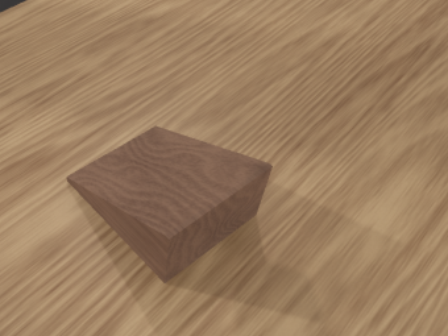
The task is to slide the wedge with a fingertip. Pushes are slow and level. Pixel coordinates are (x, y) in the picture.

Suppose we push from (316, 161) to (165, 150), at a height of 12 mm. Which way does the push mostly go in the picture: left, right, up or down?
left

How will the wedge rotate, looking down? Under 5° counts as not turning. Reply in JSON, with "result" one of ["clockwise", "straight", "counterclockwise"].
{"result": "counterclockwise"}
